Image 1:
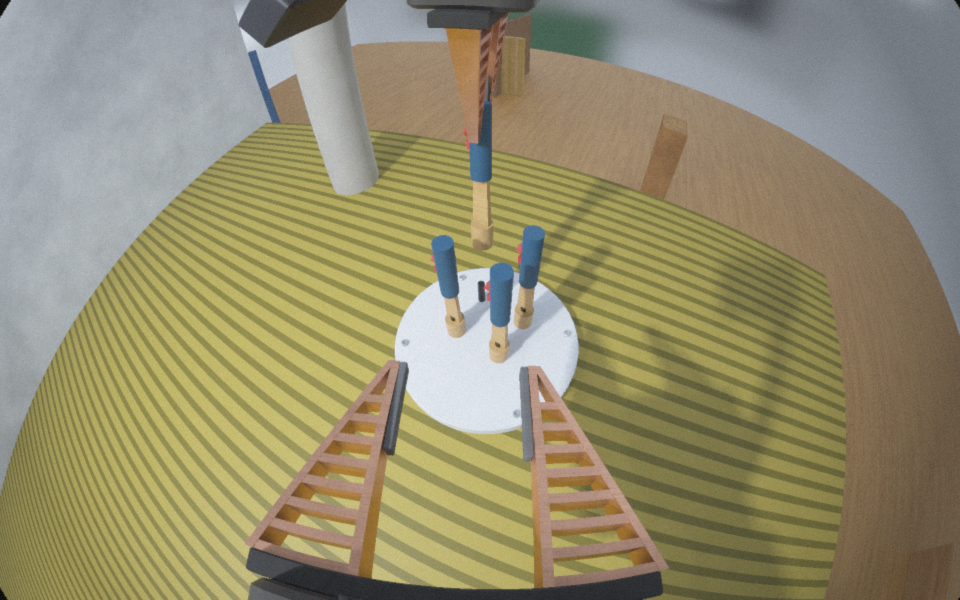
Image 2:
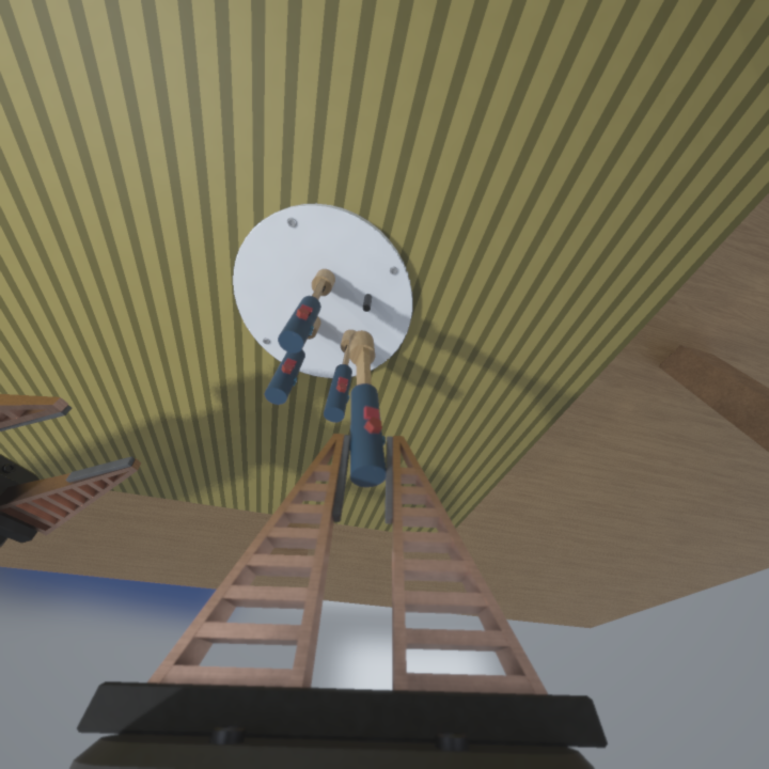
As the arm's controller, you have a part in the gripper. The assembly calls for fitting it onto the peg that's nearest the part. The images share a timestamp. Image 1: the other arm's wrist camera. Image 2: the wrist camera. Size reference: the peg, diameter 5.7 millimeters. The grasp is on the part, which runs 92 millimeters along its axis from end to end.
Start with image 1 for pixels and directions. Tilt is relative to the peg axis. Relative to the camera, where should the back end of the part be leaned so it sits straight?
Toward the camera
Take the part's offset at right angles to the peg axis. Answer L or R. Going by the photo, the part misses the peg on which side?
R
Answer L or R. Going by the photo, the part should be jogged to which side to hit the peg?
L
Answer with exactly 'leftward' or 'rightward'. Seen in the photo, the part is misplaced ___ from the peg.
rightward
